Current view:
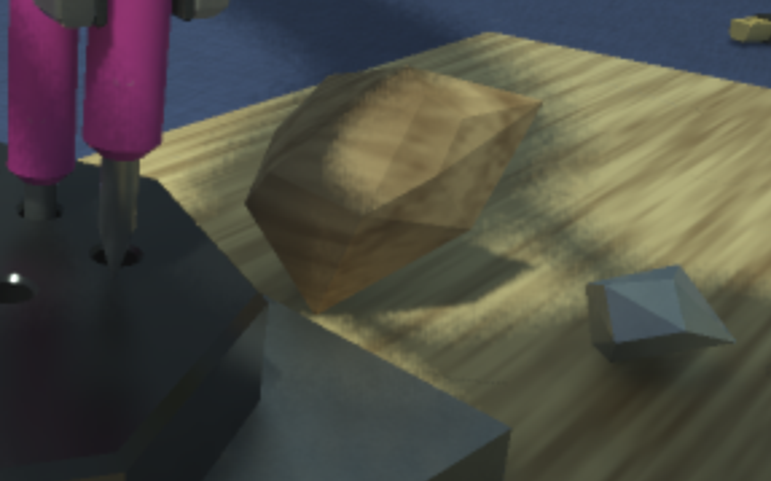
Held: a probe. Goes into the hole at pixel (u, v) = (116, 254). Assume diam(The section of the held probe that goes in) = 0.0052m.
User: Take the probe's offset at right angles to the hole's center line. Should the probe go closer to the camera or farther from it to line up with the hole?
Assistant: Farther
